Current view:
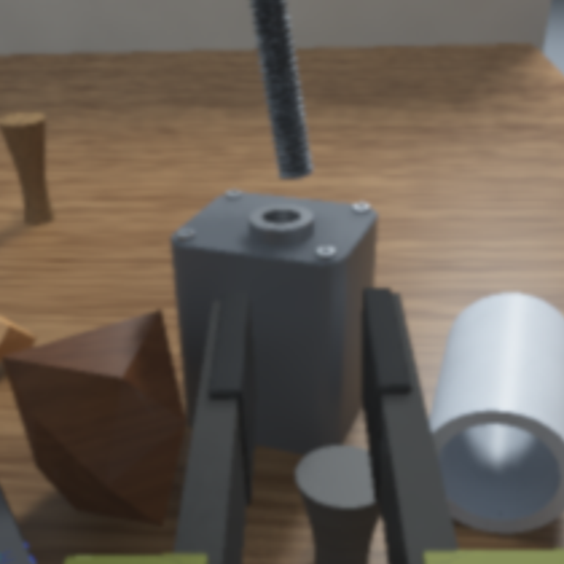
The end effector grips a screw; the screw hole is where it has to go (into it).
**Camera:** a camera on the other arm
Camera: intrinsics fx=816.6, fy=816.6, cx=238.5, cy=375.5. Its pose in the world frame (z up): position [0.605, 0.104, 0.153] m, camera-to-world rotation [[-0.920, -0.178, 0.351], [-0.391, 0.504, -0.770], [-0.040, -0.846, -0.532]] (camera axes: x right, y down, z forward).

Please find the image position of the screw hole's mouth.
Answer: [281, 216]
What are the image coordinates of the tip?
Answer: [296, 174]
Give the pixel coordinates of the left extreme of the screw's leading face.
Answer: [278, 177]
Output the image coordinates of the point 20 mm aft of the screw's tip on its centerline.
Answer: [284, 100]
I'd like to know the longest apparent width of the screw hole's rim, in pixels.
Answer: 40
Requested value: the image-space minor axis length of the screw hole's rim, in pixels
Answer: 15
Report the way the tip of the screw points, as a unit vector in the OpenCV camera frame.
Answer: [0.19, 0.85, 0.50]
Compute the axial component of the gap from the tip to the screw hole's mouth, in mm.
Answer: 12
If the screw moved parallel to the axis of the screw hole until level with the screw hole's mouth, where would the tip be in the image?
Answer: [296, 216]
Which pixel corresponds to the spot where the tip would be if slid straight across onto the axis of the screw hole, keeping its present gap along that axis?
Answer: [280, 175]
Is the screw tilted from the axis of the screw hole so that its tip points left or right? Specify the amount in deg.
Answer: 9 degrees right
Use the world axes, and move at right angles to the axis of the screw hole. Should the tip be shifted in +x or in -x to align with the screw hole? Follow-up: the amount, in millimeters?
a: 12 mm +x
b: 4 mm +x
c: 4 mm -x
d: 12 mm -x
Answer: b
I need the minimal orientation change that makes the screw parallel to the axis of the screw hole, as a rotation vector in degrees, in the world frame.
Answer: [2, -9, 0]
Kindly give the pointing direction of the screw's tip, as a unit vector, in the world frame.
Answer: [-0.15, -0.03, -0.99]
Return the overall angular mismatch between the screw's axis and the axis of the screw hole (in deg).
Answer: 9
